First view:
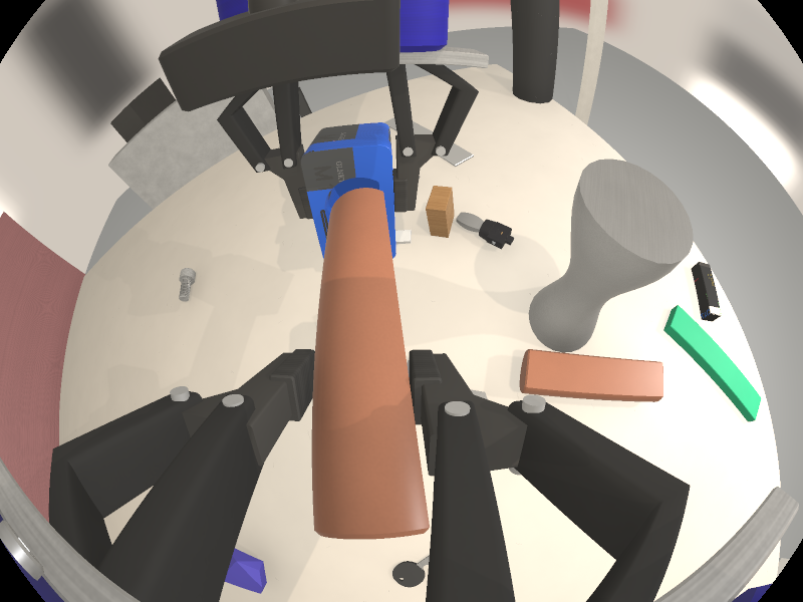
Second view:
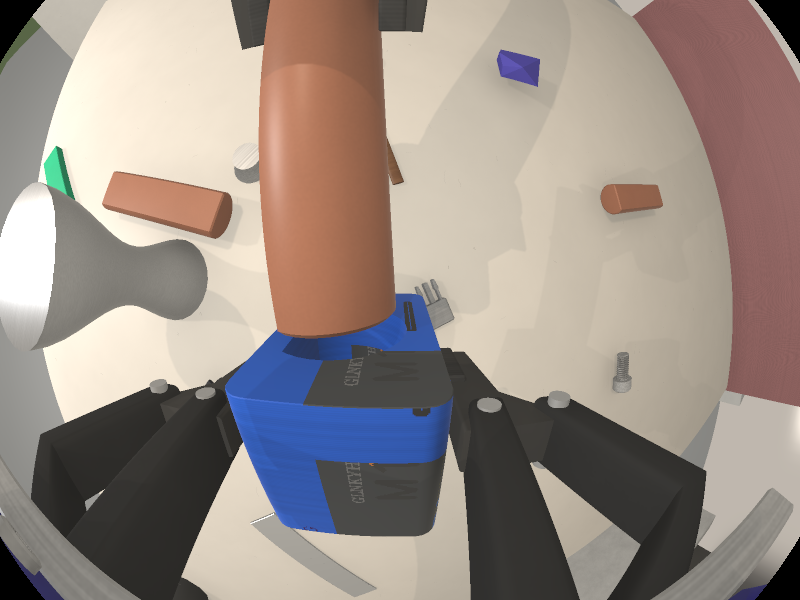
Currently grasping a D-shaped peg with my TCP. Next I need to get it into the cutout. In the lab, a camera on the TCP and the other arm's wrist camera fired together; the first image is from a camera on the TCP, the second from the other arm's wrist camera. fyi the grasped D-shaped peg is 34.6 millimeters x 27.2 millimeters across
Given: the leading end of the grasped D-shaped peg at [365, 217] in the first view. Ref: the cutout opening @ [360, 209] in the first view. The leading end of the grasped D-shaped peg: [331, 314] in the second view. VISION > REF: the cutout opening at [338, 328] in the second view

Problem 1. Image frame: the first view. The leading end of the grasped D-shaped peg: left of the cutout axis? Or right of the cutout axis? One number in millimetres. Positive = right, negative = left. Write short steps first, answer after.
Tip at [365, 217], cutout at [360, 209]
Gap along the axis ≈ 2.6 mm
Pushed straight in, it lands at [365, 215]
Its miss has a component of 5.8 px right
Scale that way ≈ 2.02 px/mm
Offset = 5.8 / 2.02 = 2.9 mm
=> +2.9

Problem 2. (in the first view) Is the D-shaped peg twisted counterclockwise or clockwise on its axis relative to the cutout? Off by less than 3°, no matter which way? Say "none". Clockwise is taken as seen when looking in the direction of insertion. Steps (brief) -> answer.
Across its tip, its midline runs from [340, 220] to [390, 215]
Matched to the cutout, that would run from [340, 220] to [390, 215]
So it's rolled about 0°
=> none

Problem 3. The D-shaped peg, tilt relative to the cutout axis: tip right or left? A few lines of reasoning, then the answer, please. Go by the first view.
Tip at [365, 217]
50 mm back along its center line: [367, 292]
If it were straight, that would be at [360, 292]
The difference has a component of 7.6 px right
At about 2.74 px/mm, that's 7.6 / 2.74 = 2.8 mm
Its back end leans asin(2.8 / 50) = 3° that way, so its tip points left
=> left

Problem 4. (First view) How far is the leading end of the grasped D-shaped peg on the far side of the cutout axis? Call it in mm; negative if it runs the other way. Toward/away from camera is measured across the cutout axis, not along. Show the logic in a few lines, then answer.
The first view: tip at [365, 217], cutout at [360, 209]
The second view: tip at [331, 314], cutout at [338, 328]
Let g be the gap along the axis, d the offset away from the first view's camera, and s the offset to the right in the first view
s ≈ 2.9 mm
In the first view it looks 3.8 mm out along the axis: 0.52 g + 0.86 d - 0.02 s = 3.8
In the second view it looks 3.8 mm out along the axis: 0.93 g + 0.34 d + 0.14 s = 3.8
Solving: g = 2.6 mm, d = 2.9 mm
=> +2.9
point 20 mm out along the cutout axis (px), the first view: [357, 233]
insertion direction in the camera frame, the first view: [-0.05, -0.75, 0.65]
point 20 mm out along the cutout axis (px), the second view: [334, 250]
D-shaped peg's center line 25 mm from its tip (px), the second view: [321, 219]
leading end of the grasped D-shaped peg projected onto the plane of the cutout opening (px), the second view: [332, 323]
